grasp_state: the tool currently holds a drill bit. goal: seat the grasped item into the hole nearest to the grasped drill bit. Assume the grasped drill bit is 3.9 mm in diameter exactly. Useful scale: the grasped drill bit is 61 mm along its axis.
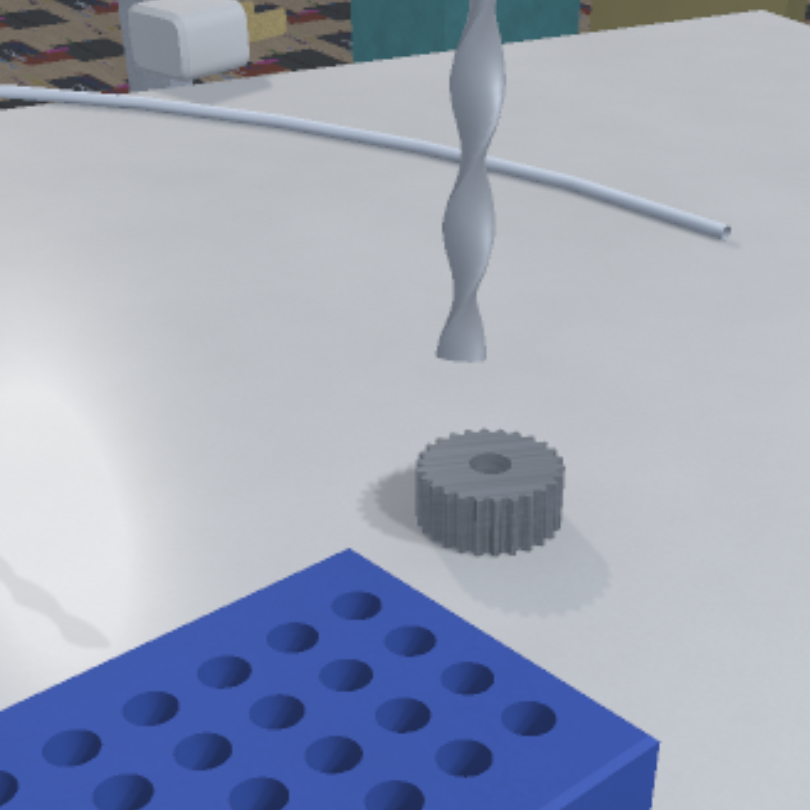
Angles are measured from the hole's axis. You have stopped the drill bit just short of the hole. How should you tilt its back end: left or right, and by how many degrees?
Left, 3°
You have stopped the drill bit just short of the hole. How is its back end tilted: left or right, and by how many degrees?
Right, 3°
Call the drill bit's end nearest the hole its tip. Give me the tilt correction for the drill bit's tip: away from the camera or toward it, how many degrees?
Away from the camera, 3°
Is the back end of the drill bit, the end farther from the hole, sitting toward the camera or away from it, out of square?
Away from it
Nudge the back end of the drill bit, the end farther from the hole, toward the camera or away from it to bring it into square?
Toward the camera
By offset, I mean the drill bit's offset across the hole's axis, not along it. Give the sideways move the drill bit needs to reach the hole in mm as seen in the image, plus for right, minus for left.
+0.7 mm
